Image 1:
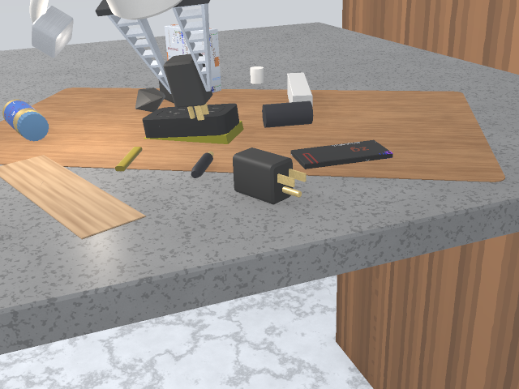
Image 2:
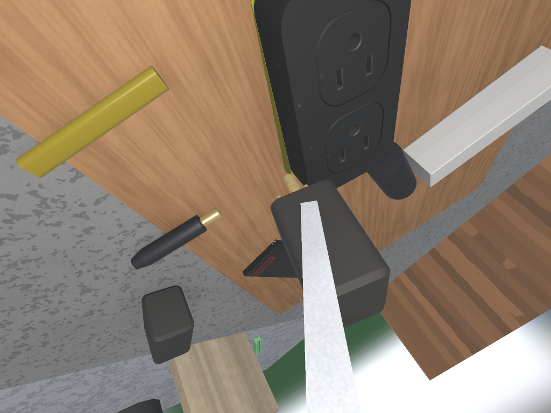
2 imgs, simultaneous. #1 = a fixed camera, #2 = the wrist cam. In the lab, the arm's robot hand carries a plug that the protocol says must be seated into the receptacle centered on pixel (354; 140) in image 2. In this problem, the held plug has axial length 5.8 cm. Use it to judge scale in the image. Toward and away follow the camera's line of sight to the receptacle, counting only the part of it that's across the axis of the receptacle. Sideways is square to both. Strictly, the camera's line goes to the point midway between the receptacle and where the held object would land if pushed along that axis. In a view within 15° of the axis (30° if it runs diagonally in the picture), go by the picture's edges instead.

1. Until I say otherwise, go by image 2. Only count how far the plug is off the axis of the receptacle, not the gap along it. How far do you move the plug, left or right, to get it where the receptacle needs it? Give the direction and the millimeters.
33.2 mm right

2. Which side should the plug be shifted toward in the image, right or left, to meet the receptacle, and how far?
Right, 33.2 mm

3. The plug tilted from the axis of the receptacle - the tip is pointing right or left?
Right

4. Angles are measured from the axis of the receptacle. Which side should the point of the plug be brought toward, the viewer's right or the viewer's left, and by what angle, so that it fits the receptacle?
The viewer's left, 7°
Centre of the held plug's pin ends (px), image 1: (198, 117)
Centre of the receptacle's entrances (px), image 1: (208, 110)
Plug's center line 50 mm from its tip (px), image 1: (184, 66)
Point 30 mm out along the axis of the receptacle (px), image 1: (203, 80)
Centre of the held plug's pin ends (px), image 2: (290, 186)
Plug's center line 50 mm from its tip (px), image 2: (343, 286)
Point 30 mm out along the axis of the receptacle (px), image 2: (402, 181)
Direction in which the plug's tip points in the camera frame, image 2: [-0.31, -0.69, 0.65]
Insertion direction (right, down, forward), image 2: [-0.45, -0.65, 0.61]
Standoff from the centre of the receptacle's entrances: 2.2 mm
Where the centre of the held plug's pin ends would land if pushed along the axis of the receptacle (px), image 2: (288, 183)
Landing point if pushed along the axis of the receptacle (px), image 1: (199, 119)
